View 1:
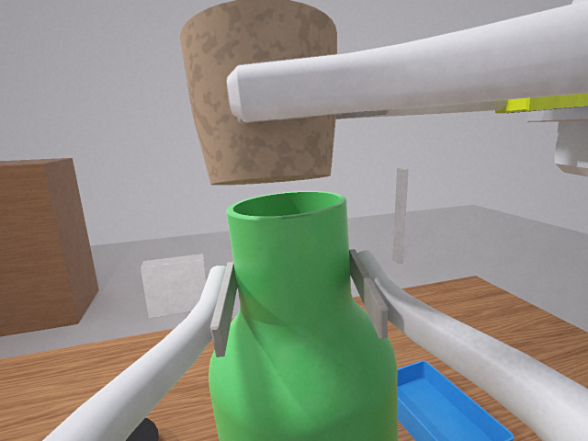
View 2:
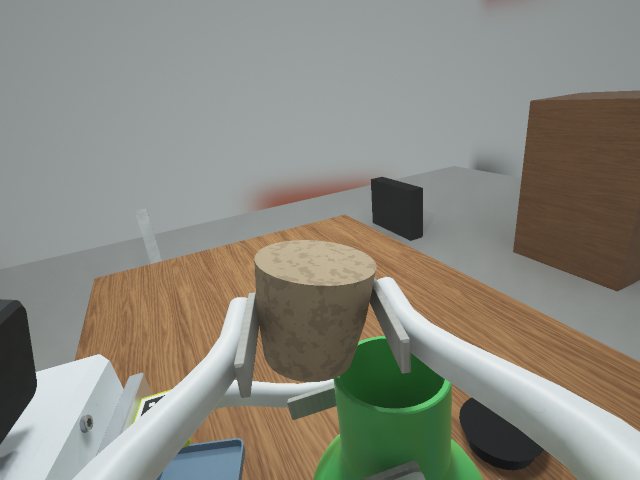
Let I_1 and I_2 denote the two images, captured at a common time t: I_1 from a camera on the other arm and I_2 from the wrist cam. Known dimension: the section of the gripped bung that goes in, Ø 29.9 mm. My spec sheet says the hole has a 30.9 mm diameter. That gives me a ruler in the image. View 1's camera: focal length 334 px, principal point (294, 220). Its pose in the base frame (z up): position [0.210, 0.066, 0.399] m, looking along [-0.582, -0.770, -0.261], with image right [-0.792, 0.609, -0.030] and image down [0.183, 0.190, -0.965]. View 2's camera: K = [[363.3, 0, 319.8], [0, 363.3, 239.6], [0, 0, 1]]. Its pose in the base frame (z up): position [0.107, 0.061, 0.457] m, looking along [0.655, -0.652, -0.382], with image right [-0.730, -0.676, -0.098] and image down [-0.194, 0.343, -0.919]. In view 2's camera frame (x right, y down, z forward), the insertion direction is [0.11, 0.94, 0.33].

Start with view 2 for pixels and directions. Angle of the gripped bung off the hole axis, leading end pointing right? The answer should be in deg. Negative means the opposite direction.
-10
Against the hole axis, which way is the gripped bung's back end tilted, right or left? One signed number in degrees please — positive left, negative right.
-10
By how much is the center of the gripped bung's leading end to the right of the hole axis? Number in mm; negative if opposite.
-23.3
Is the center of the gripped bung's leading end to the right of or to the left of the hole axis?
Left
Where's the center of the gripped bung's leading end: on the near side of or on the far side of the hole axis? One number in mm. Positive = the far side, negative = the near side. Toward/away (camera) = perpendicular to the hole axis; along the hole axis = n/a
-2.5
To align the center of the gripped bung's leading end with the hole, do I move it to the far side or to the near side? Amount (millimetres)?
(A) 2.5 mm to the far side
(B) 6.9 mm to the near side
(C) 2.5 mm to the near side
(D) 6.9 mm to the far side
A
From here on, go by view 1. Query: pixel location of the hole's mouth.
(286, 202)
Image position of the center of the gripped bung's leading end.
(271, 180)
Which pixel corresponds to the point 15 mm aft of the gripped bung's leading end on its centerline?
(265, 108)
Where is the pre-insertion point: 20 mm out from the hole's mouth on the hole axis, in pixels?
(279, 131)
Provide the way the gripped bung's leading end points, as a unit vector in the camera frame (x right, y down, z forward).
[0.08, 0.99, 0.08]
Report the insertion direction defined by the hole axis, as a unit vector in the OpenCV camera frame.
[0.09, 0.96, 0.26]
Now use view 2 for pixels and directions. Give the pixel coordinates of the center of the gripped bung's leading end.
(308, 351)
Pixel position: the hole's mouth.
(390, 368)
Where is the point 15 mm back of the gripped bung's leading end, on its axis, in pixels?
(312, 305)
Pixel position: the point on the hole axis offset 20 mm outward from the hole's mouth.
(387, 309)
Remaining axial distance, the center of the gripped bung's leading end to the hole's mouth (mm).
10.0 mm
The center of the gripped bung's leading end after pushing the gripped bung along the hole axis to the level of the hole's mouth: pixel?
(312, 380)
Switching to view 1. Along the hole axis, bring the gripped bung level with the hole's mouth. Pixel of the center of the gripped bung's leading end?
(276, 224)
